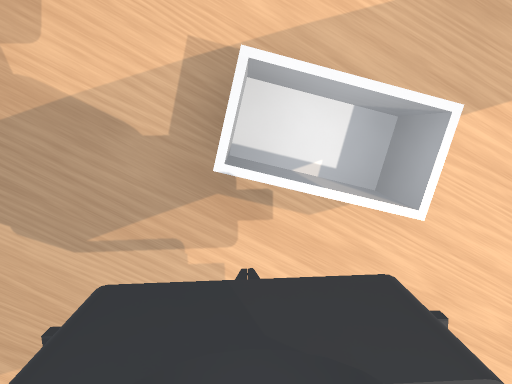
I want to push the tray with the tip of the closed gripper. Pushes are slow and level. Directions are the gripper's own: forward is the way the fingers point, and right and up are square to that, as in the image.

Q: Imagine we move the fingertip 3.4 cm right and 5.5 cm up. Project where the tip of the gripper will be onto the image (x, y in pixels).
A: [320, 159]

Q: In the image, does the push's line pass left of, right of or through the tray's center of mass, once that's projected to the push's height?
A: Through it

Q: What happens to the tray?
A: It slides along with almost no turn.

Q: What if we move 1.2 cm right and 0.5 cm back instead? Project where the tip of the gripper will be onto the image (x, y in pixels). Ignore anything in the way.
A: [273, 281]
